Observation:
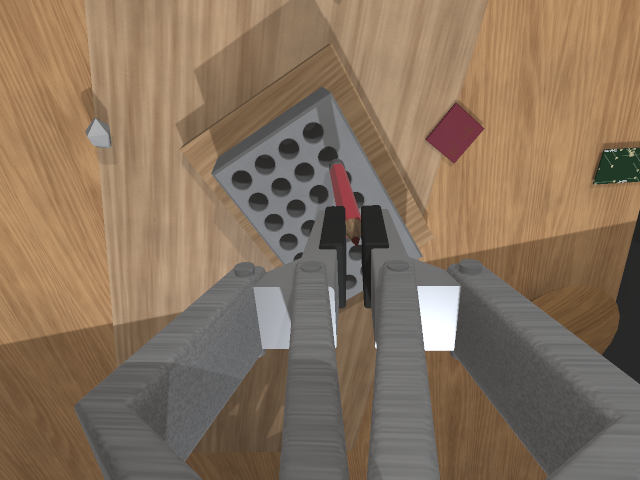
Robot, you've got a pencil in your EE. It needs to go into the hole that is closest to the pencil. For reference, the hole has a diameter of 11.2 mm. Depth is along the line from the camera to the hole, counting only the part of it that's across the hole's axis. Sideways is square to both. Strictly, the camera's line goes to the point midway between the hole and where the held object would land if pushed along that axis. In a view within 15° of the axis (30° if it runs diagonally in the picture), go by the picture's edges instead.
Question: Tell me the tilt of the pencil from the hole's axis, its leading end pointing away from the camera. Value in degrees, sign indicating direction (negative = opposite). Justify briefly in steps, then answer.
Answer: Leading end at (336, 166)
50 mm back along its center line: (343, 194)
If it were straight, that would be at (355, 197)
The difference has a component of 8.9 px toward the camera
At about 2.12 px/mm, that's 8.9 / 2.12 = 4.2 mm
Its back end leans asin(4.2 / 50) = 5° that way, so its leading end points away from the camera
Answer: 5
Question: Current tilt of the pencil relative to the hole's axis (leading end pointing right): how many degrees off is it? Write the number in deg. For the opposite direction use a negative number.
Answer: 4
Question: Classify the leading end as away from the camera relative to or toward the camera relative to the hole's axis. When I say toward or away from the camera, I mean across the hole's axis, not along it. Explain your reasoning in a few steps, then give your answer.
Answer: Leading end at (336, 166), hole at (328, 157)
Gap along the axis ≈ 7.2 mm
Pushed straight in, it lands at (334, 162)
Its miss has a component of 7.9 px away from the camera
Scale that way ≈ 1.71 px/mm
Offset = 7.9 / 1.71 = 4.6 mm
Answer: Away
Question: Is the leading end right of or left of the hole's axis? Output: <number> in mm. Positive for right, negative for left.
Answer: 1.5
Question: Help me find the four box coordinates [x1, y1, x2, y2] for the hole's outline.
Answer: [318, 147, 337, 166]
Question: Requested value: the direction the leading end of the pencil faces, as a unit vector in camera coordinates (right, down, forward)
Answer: [-0.01, -0.42, 0.91]
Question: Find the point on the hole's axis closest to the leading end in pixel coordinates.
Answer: (330, 160)
